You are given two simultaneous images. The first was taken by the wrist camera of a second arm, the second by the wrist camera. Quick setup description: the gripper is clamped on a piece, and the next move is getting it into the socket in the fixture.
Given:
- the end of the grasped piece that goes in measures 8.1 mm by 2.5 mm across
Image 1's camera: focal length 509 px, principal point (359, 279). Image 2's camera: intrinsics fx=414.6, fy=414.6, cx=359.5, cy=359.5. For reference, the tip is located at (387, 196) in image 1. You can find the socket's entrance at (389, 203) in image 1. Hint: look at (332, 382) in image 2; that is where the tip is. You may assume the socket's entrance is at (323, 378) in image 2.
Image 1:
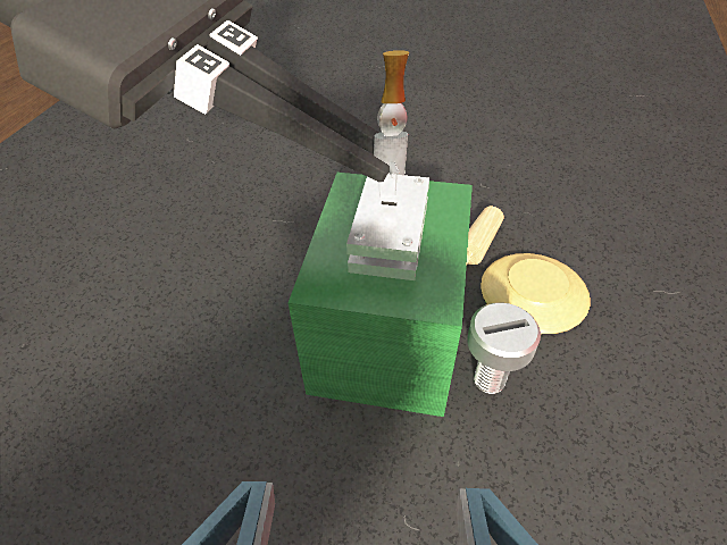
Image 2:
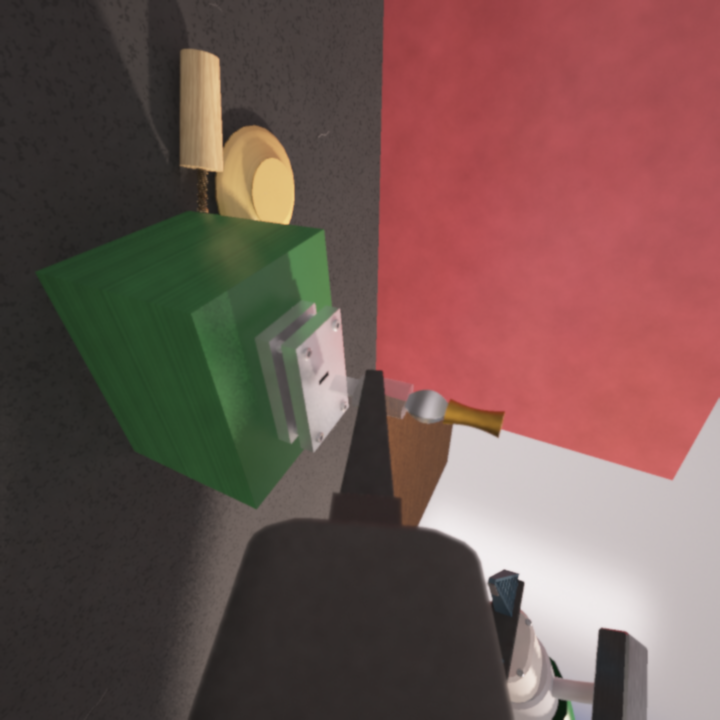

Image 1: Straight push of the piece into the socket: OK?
Not yet. Turn the piece 22° clockwise, as seen from its tail end. Shift the piece 0.9 mm to the right. Then guide it straight in.
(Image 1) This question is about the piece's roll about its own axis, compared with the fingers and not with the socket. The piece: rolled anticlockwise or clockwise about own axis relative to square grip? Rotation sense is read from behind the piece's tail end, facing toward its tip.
Anticlockwise
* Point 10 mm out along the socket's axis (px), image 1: (389, 188)
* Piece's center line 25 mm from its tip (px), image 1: (390, 154)
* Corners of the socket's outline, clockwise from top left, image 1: (381, 201), (397, 202), (396, 206), (380, 204)
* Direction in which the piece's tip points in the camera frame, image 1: [-0.01, 0.70, 0.71]
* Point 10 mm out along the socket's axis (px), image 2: (343, 383)
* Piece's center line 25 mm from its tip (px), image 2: (383, 395)
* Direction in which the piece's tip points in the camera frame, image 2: [-0.90, -0.19, 0.39]
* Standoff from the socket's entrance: 5.1 mm
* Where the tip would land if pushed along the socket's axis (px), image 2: (323, 380)
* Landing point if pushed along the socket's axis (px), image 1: (387, 204)
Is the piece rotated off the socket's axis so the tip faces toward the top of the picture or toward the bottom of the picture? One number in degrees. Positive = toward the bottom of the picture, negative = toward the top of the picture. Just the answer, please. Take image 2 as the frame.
3
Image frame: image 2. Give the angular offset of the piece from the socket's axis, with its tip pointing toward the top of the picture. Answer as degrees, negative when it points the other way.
-3
